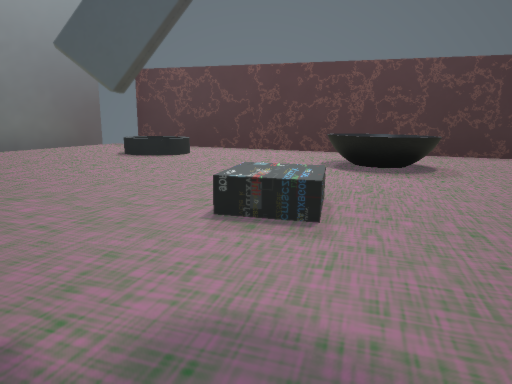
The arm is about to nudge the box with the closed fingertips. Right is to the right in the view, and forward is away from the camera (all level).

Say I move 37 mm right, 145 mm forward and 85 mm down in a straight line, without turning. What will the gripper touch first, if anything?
The box
